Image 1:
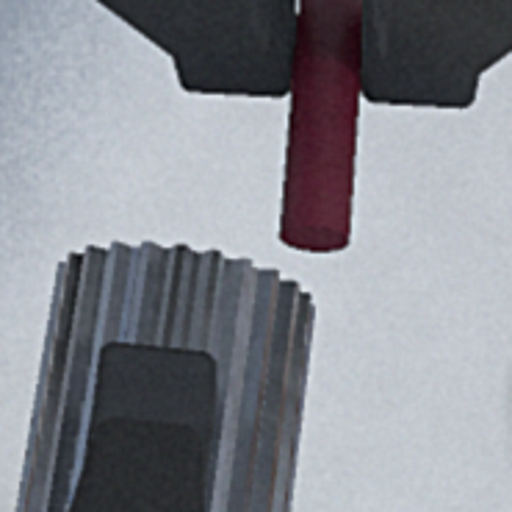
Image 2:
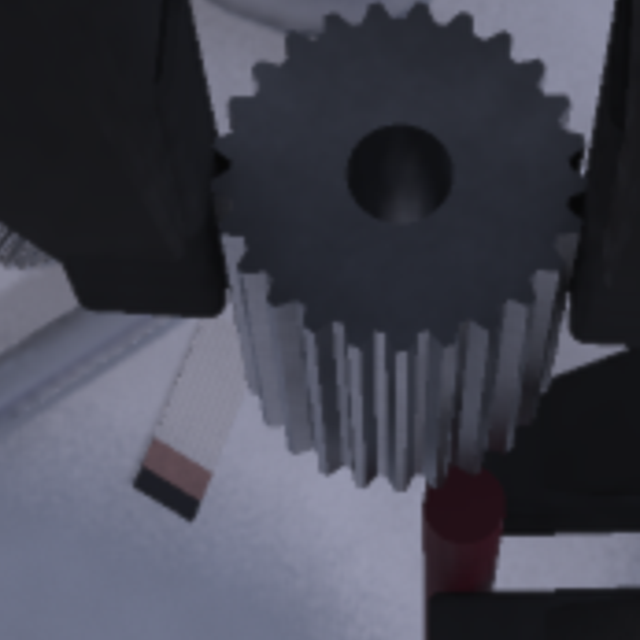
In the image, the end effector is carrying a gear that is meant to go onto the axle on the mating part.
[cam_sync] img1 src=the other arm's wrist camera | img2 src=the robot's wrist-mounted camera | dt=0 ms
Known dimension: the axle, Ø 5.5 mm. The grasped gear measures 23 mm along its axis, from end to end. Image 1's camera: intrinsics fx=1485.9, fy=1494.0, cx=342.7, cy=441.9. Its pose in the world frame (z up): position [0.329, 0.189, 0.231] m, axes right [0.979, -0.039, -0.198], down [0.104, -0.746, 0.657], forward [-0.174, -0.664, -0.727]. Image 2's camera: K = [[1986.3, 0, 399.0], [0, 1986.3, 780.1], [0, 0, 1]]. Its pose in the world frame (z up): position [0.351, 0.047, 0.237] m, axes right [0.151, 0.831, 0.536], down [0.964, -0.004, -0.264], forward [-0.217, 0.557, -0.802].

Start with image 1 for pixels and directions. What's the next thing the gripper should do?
Tilt the gear's tail end 2.6 deg to the right, pivoting on its leading end. Shift the gear 10 mm to the right and 5 mm nearer to the camera. Then push it straight on.
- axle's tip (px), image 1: (314, 239)
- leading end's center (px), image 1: (186, 292)
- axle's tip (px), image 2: (464, 503)
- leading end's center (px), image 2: (398, 343)
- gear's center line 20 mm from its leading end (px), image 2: (399, 199)
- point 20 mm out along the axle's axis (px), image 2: (470, 405)
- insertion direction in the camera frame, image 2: [0.01, 0.14, 0.99]
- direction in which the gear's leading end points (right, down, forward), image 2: [0.00, 0.19, 0.98]
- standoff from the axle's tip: 3 mm
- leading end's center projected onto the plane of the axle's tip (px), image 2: (399, 361)
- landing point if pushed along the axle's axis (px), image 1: (190, 251)
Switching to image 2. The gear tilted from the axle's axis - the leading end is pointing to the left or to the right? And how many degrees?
left, 0.9 deg
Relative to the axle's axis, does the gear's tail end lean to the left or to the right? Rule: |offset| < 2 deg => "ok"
ok
